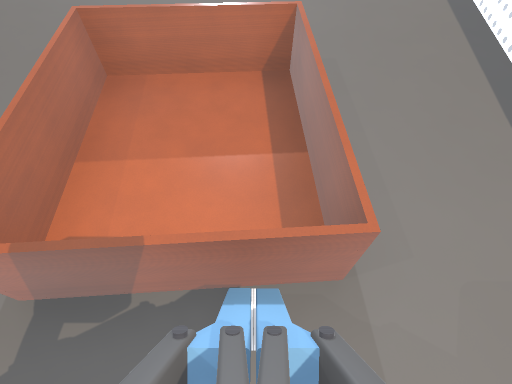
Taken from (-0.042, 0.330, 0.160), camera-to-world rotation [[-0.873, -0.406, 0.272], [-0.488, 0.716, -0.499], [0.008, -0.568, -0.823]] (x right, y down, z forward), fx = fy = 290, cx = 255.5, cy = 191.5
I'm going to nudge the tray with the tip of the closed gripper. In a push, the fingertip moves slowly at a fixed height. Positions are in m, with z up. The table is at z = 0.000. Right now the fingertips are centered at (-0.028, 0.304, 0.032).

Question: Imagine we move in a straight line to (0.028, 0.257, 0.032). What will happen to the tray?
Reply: It slides along with almost no turn.

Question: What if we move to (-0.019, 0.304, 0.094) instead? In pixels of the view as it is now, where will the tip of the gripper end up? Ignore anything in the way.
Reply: (225, 232)

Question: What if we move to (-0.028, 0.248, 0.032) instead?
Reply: (307, 208)

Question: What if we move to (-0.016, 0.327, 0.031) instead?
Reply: (199, 344)

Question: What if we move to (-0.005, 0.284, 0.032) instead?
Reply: (233, 243)

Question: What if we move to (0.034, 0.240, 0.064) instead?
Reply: (209, 109)

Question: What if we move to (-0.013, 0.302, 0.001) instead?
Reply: (230, 304)
